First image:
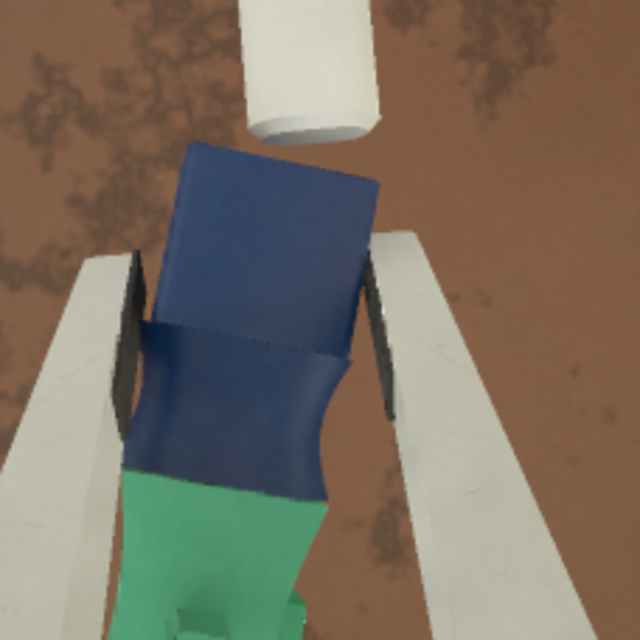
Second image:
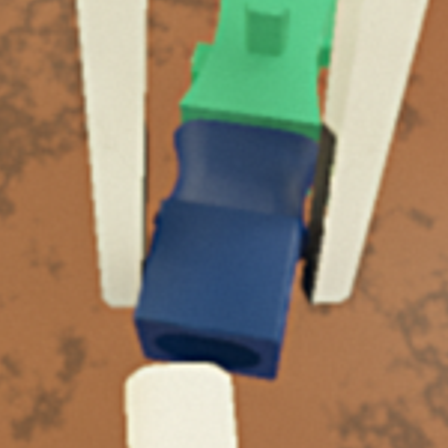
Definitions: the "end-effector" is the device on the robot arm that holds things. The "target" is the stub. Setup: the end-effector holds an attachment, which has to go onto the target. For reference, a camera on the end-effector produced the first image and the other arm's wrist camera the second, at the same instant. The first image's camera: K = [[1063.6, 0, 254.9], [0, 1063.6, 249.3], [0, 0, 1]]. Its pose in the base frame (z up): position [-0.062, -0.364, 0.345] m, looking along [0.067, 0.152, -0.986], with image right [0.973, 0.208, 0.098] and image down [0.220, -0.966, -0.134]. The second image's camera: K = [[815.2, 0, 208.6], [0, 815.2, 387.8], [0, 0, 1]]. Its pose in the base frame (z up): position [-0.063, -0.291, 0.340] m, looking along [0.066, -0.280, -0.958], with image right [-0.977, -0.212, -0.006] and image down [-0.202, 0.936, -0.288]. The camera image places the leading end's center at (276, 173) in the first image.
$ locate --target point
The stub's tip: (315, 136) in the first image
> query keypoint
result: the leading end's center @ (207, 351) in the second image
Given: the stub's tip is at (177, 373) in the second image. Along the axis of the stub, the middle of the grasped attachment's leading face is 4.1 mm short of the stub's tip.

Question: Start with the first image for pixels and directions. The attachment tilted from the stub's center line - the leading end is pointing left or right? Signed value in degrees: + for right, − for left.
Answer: +15.2

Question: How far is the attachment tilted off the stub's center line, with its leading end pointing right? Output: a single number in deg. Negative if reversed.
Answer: +15.2

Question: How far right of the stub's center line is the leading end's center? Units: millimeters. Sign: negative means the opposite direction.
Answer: -5

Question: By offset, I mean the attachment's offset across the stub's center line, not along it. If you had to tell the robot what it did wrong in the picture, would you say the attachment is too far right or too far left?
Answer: I'd say it's too far left.

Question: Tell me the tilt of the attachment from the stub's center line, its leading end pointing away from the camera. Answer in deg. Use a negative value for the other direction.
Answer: +1.1

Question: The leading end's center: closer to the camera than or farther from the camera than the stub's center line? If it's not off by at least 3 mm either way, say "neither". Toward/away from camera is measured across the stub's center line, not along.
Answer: neither

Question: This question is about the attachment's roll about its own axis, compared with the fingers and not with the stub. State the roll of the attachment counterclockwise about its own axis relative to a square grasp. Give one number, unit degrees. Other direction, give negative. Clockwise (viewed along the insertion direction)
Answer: -9.5

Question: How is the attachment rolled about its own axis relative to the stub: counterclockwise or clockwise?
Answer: clockwise

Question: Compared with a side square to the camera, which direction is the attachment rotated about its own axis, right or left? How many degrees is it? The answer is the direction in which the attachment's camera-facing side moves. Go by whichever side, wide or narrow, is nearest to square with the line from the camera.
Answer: right, 6.0°
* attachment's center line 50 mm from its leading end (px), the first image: (199, 572)
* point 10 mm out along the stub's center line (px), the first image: (322, 214)
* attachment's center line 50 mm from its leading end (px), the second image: (259, 99)
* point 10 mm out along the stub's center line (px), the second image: (173, 315)
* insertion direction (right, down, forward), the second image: [0.08, 0.95, -0.30]
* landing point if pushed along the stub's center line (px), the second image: (209, 375)
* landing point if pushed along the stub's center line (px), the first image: (273, 142)
